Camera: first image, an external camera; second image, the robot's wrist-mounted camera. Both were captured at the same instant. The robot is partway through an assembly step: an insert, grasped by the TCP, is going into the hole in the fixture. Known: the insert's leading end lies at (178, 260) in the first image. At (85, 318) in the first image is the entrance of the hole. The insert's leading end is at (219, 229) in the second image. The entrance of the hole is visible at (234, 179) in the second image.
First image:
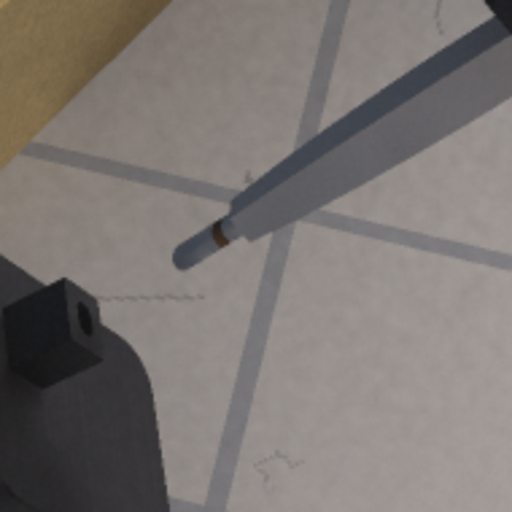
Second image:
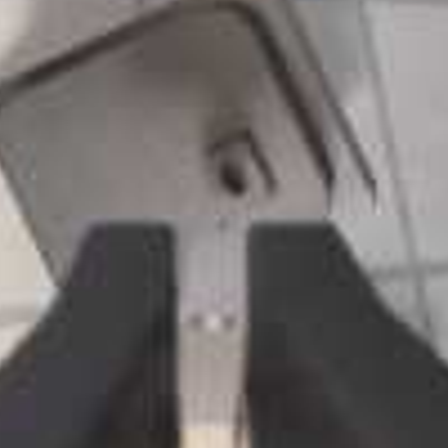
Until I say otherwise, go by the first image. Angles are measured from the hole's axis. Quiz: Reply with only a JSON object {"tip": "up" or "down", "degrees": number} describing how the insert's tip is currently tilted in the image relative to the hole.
{"tip": "down", "degrees": 6}

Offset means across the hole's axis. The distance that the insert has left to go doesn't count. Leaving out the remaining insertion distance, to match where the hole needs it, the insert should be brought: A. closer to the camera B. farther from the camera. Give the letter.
A

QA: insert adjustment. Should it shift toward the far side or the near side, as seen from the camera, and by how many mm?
Near side, 4 mm

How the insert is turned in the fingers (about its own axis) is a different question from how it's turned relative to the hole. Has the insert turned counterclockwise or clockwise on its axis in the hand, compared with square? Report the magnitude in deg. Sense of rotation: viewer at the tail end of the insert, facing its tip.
Unclear from this view: somewhere between 21 deg clockwise and 14 deg counterclockwise. A closer look or another angle would help.

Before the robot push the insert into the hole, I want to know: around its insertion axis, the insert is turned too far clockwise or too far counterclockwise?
Too far clockwise
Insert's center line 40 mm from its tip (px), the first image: (478, 72)
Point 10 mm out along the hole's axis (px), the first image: (156, 284)
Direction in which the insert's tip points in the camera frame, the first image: [-0.73, 0.45, 0.52]
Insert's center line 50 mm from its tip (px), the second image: (212, 355)
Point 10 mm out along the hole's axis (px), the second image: (226, 191)
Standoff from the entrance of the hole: 12 mm
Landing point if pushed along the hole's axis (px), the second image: (228, 212)
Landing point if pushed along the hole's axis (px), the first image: (93, 301)

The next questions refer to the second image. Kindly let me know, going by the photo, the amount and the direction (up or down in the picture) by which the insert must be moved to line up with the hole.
Up, 4 mm

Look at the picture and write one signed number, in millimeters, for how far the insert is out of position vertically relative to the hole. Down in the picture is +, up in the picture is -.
+4 mm
